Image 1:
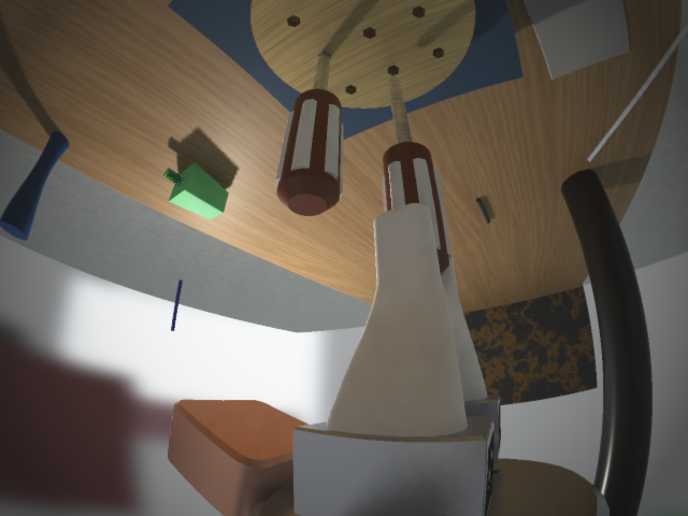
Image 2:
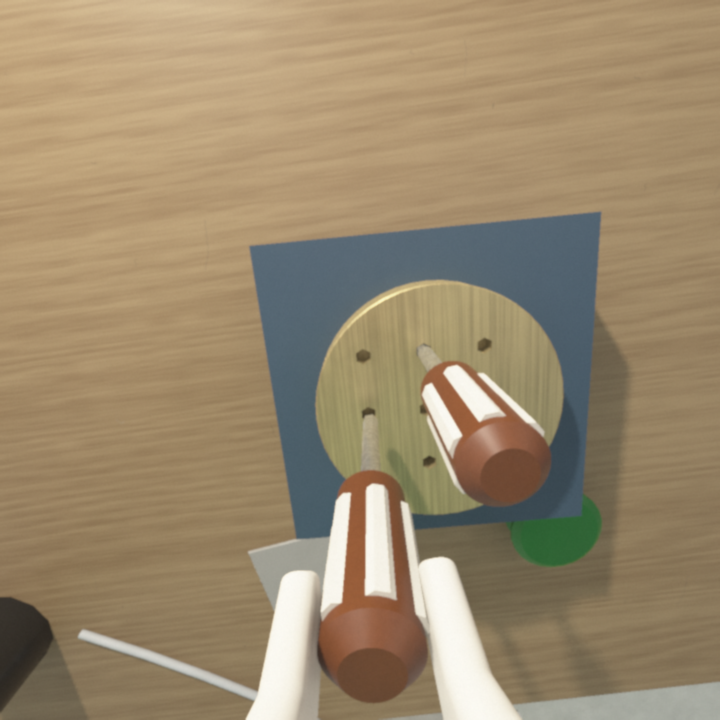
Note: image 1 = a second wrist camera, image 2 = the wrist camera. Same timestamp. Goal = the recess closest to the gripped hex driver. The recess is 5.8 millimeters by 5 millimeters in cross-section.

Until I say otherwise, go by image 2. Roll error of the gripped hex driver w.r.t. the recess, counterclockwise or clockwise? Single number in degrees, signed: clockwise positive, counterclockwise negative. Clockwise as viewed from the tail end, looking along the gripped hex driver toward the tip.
22
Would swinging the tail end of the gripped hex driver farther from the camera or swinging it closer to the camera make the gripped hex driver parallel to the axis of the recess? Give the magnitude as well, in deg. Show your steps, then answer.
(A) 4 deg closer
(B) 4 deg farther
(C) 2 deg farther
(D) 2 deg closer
Tip at x=370, y=420
50 mm back along its center line: x=371, y=509
If it were straight, that would be at x=378, y=515
The difference has a component of 5.7 px closer to the camera
At about 3.96 px/mm, that's 5.7 / 3.96 = 1.4 mm
Its tail end leans asin(1.4 / 50) = 2° that way, so its tip points farther from the camera
=> C
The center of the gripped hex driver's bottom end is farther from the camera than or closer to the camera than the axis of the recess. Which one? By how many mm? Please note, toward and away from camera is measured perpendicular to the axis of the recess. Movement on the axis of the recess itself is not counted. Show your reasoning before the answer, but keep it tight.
Image 2: tip at x=370, y=420, recess at x=368, y=414
Image 1: tip at x=392, y=79, recess at x=393, y=70
Let g be the gap along the axis, d the offset away from image 2's camera, and s the offset to the right in image 2
s ≈ 0.4 mm
In image 2 it looks 2.2 mm out along the axis: 0.39 g + 0.92 d = 2.2
In image 1 it looks 3.9 mm out along the axis: 0.48 g - 0.19 d - 0.86 s = 3.9
Solving: g = 8.4 mm, d = -1.2 mm
=> Closer, 1.2 mm
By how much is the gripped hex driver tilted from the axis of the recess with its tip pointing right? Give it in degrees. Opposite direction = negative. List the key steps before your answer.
Tip at x=370, y=420
50 mm back along its center line: x=371, y=509
If it were straight, that would be at x=378, y=515
The difference has a component of 6.6 px left
At about 4.6 px/mm, that's 6.6 / 4.6 = 1.4 mm
Its tail end leans asin(1.4 / 50) = 2° that way, so its tip points right
=> 2
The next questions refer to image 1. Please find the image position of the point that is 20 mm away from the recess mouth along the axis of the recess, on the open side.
x=399, y=93
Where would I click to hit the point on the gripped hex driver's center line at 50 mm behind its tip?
x=408, y=167
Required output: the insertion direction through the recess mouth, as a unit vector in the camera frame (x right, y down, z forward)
[0.01, -0.92, 0.40]
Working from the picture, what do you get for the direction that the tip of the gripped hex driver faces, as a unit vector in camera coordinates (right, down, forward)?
[0.01, -0.93, 0.37]
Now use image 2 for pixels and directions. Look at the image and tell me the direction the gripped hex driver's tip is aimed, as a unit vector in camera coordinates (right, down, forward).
[0.02, -0.24, 0.97]
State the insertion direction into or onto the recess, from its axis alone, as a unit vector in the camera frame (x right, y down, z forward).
[-0.01, -0.26, 0.97]
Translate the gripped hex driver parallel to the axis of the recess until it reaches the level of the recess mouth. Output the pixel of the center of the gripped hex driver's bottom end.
x=369, y=410
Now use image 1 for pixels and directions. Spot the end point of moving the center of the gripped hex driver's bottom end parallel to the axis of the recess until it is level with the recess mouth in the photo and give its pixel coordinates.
x=390, y=70
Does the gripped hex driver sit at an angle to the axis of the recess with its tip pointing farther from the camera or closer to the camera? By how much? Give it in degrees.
Closer, 2 deg
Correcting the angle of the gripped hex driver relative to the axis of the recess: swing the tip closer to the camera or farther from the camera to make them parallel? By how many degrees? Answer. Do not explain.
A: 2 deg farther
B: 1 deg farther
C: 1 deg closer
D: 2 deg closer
A
